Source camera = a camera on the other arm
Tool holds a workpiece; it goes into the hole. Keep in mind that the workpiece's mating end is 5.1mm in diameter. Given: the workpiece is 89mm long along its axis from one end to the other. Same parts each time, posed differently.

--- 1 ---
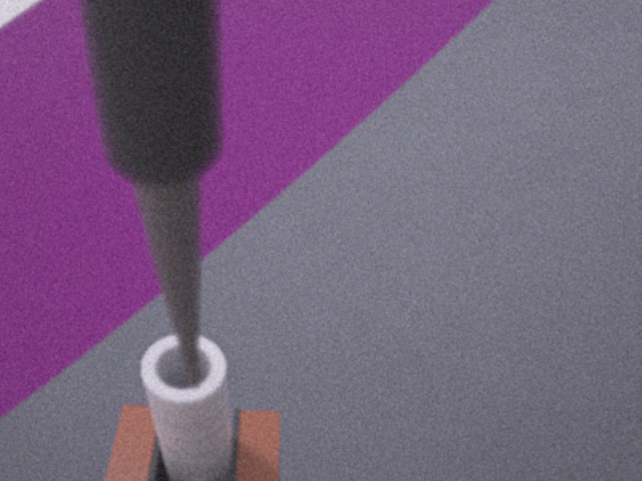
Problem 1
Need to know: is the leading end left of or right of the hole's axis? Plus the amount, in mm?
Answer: right, 1 mm

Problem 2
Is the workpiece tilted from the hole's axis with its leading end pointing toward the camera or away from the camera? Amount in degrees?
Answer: away, 5.8°

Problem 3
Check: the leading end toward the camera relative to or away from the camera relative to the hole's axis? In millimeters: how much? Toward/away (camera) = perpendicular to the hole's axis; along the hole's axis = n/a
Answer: toward, 4 mm

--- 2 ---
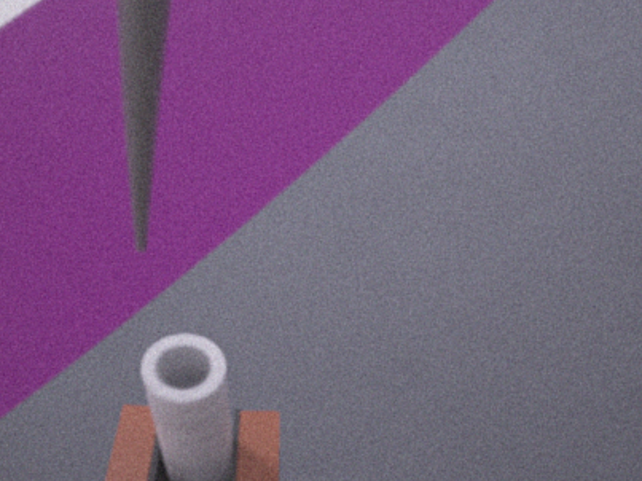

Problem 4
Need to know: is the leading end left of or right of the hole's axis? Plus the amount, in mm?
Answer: left, 2 mm

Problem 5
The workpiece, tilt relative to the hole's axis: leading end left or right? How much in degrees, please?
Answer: left, 6.2°

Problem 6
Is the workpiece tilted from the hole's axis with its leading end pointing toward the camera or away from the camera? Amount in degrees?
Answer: toward, 0.8°

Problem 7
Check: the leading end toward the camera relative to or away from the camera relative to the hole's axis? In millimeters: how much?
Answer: away, 3 mm

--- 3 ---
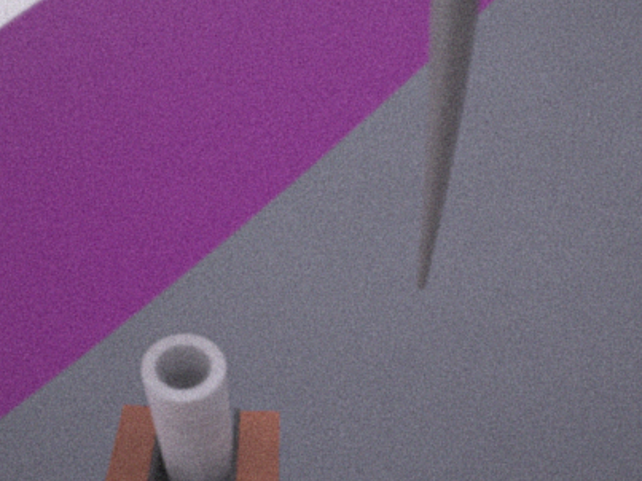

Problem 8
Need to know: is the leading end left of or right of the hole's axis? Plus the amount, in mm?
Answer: right, 24 mm

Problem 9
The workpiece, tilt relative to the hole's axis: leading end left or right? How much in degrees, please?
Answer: left, 1.3°

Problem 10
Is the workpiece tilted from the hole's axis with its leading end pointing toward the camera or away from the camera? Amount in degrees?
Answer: toward, 18.7°

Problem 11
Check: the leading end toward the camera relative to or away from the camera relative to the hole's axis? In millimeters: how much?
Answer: away, 4 mm

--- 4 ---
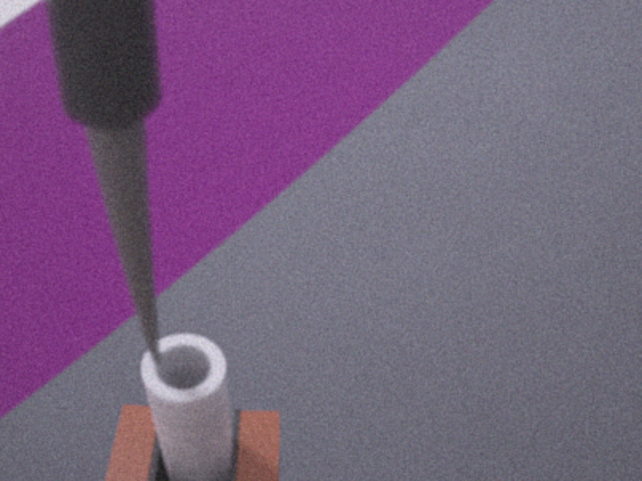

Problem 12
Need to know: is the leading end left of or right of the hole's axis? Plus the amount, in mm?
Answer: left, 3 mm

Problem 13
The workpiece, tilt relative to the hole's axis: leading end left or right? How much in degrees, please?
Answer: 0.0°

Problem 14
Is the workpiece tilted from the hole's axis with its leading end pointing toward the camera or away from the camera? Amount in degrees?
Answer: 0.0°

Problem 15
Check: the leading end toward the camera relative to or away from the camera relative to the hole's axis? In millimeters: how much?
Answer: away, 1 mm

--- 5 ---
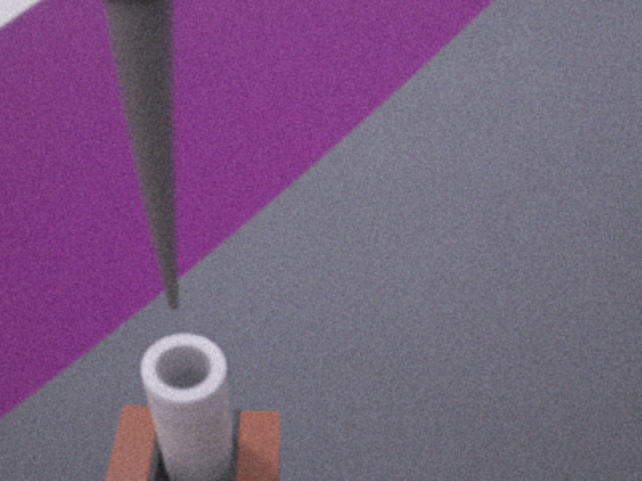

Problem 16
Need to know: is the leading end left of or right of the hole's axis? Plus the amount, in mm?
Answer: 0 mm

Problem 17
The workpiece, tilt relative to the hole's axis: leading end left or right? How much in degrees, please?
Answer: 0.0°

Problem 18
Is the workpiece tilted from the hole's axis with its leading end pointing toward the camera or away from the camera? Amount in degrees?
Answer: 0.0°

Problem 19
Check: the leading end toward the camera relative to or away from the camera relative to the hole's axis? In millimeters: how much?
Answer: 0 mm

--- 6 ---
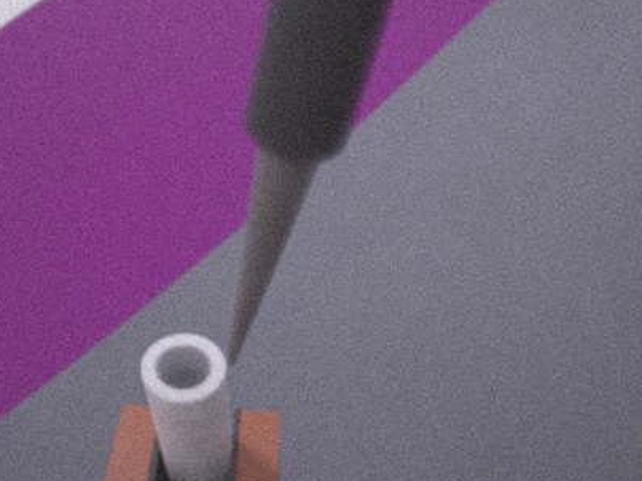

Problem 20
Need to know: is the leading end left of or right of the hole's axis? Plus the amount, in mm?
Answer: right, 5 mm

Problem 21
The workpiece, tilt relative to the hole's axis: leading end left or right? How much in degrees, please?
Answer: left, 9.4°

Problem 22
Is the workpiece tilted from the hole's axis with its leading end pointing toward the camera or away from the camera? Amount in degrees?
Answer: away, 6.0°

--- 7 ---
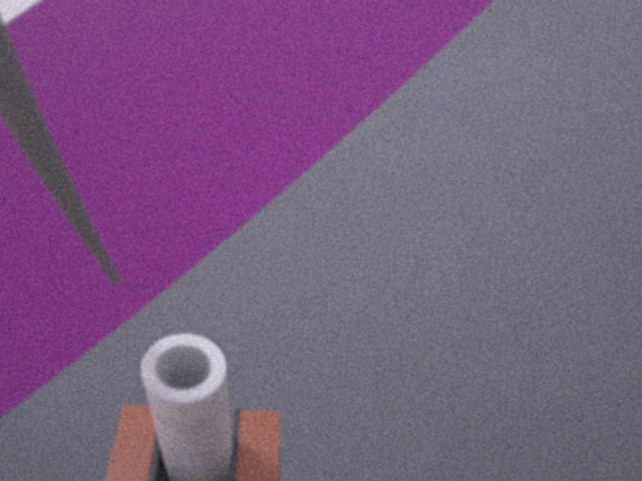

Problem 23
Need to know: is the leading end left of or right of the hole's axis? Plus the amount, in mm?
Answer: left, 5 mm

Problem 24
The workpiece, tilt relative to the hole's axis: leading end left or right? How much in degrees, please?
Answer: right, 16.5°

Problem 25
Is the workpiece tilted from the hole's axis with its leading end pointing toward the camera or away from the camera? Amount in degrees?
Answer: toward, 9.5°

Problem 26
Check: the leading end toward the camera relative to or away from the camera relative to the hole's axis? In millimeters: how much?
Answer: away, 8 mm

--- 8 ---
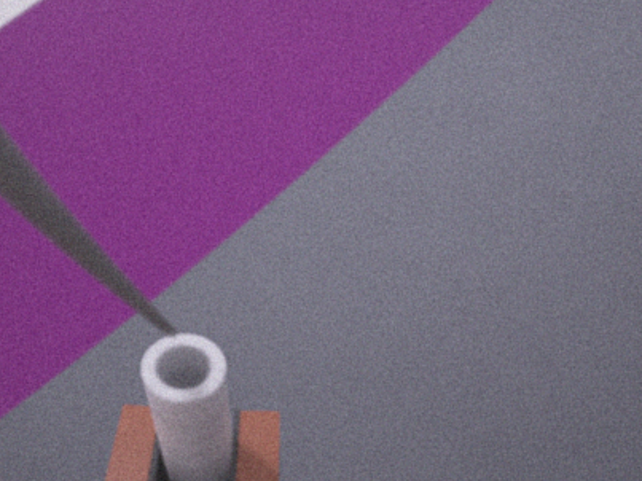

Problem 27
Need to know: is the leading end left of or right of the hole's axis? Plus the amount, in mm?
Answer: 0 mm

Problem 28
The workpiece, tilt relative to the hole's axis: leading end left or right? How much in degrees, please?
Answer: right, 29.2°

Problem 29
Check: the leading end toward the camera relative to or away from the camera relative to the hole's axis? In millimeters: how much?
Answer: 0 mm
